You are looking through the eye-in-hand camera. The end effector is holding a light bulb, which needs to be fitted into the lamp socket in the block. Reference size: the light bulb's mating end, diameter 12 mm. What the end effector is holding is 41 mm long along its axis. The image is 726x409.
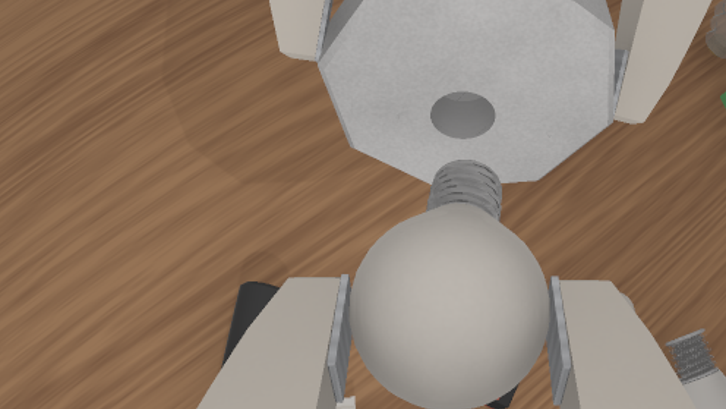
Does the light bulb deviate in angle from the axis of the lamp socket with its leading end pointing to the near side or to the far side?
far side
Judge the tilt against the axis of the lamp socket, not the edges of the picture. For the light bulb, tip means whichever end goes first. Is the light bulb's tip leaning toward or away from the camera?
It's leaning away from the camera.
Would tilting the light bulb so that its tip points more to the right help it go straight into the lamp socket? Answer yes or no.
no
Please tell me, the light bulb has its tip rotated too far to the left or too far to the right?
Too far to the right.
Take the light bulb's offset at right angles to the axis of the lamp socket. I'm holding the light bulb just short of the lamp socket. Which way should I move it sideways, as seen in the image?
Left.
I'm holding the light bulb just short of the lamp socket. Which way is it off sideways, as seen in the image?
Right.
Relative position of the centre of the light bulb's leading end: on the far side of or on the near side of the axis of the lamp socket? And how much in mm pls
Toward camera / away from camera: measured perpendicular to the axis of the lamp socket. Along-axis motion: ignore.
near side, 8 mm
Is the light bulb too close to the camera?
Yes.
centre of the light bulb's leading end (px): (467,186)
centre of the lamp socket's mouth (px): (462,116)
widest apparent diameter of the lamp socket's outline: 65 px
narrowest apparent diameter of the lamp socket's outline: 47 px
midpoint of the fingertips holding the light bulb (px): (449,295)
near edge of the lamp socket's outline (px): (462,91)
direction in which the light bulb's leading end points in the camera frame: [0.13, -0.71, 0.69]
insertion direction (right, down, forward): [0.05, -0.84, 0.54]
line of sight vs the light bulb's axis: 38 degrees
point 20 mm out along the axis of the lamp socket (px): (462,190)
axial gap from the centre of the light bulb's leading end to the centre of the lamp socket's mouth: 26 mm
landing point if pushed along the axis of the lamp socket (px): (467,86)
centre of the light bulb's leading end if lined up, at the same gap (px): (461,216)
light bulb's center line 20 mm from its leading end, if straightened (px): (465,288)
